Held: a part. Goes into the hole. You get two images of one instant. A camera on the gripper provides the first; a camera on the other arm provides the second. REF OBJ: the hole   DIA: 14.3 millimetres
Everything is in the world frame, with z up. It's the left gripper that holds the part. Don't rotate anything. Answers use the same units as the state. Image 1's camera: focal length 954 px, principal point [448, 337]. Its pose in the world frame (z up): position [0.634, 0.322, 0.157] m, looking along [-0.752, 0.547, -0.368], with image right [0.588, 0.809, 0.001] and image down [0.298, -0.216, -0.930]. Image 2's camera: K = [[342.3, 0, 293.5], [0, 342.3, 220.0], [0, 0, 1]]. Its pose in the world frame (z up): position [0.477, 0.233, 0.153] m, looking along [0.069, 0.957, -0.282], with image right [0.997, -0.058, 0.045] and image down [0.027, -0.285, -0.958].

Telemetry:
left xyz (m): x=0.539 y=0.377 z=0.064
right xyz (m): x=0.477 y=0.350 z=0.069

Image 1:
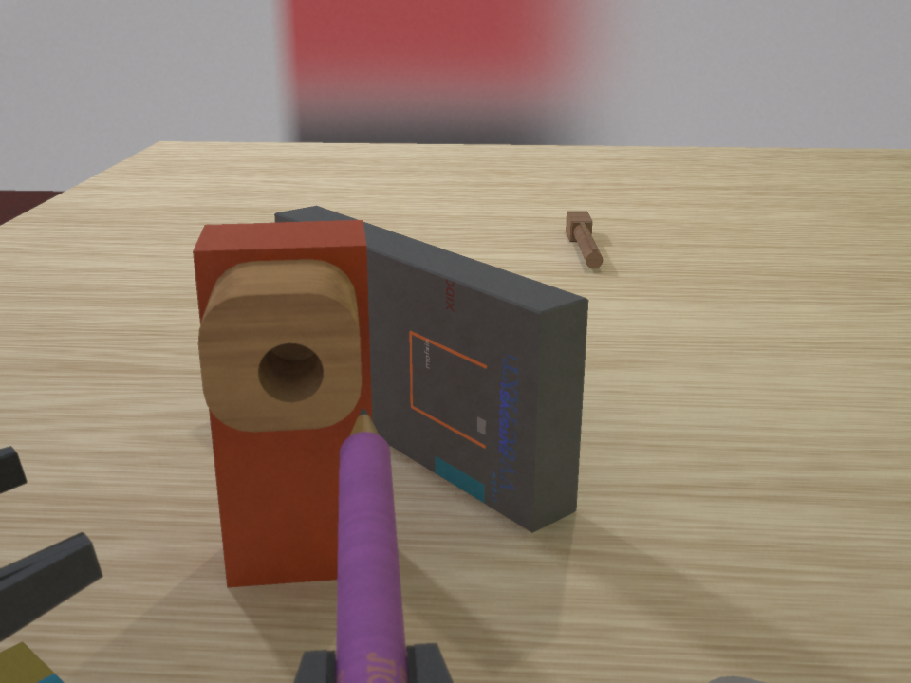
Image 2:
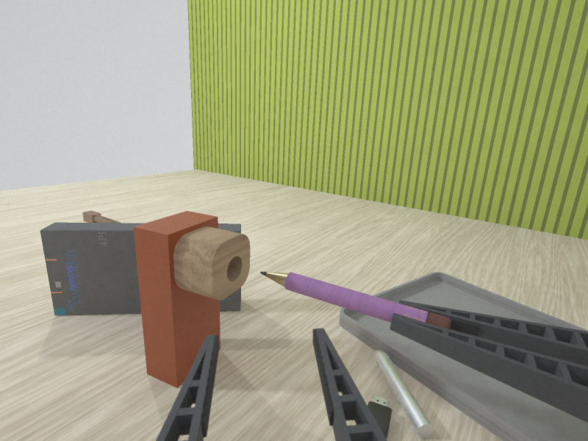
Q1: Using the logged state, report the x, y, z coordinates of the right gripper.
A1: x=0.477 y=0.350 z=0.069
